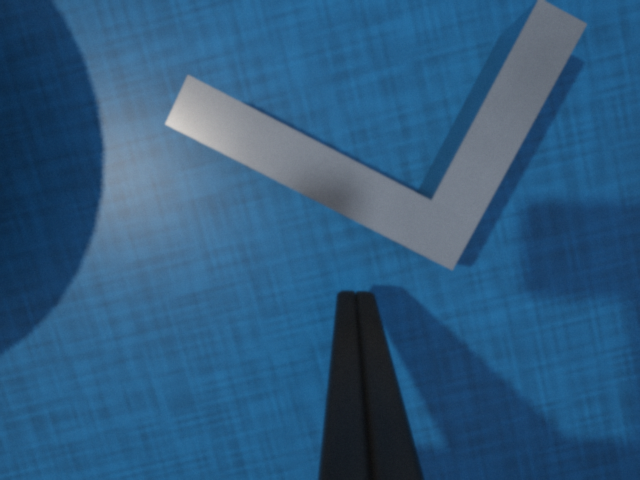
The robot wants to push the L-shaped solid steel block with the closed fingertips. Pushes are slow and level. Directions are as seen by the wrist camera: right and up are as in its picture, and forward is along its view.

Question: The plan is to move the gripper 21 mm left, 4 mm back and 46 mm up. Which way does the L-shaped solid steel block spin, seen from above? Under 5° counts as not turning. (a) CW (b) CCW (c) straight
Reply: a
